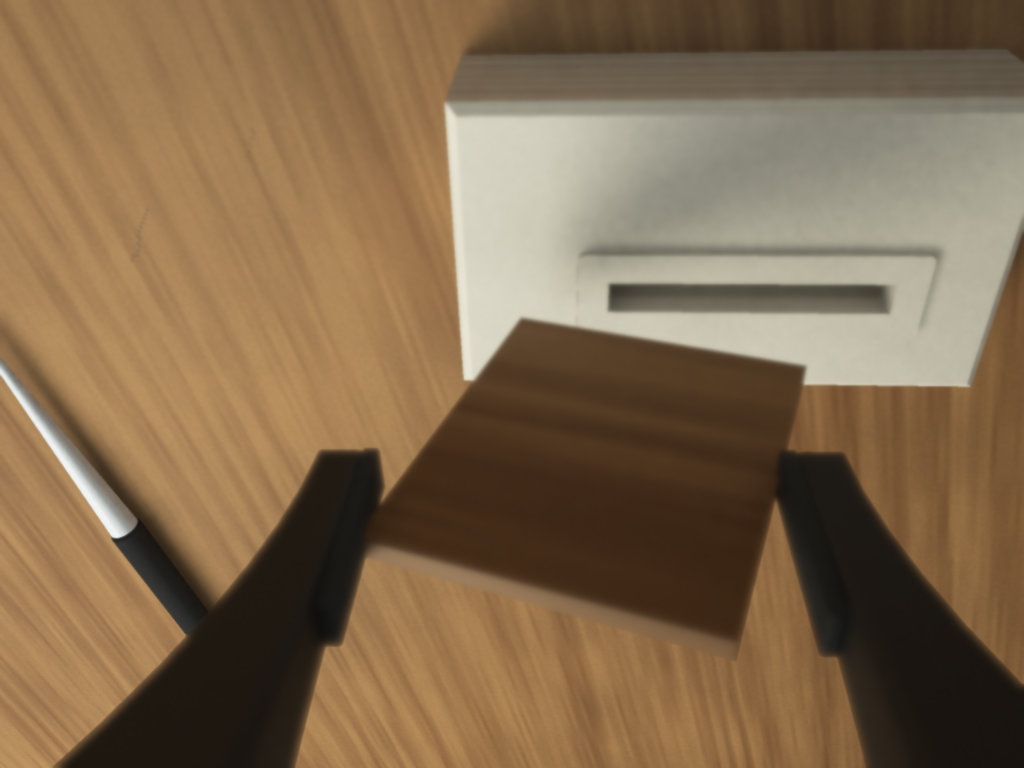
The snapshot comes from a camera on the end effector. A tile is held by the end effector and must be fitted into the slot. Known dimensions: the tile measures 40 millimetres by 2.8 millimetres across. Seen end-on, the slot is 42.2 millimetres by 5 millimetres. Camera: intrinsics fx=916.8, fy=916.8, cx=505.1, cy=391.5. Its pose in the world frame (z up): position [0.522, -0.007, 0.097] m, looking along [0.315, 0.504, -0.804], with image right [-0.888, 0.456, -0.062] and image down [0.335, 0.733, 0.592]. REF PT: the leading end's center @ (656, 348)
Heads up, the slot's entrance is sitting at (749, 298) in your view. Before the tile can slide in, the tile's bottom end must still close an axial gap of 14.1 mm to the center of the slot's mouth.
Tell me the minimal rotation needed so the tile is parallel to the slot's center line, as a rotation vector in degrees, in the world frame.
[-9, -16, 0]
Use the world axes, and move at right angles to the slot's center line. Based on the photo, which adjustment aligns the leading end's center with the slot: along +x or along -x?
-x
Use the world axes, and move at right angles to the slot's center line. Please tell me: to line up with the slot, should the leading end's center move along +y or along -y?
+y
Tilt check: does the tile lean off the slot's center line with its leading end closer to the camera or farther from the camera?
Farther
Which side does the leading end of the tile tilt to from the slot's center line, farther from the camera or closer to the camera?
Farther
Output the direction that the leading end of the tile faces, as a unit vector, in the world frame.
[-0.28, 0.15, -0.95]
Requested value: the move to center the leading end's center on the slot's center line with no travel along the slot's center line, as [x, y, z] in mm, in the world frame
[-13.3, 6.6, 0.0]
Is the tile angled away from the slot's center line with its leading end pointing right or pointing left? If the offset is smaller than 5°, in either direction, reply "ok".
Right
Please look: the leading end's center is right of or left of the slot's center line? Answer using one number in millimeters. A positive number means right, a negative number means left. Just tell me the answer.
-14.2
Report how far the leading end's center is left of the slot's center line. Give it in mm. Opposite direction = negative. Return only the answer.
14.2
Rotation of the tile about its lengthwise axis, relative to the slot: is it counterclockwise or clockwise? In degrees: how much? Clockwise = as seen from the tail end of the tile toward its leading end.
Counterclockwise, 1°
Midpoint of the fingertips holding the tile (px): (575, 467)
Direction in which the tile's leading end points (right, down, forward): [0.38, -0.55, 0.75]
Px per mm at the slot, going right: 6.9
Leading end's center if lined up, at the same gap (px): (765, 350)
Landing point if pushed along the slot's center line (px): (649, 296)
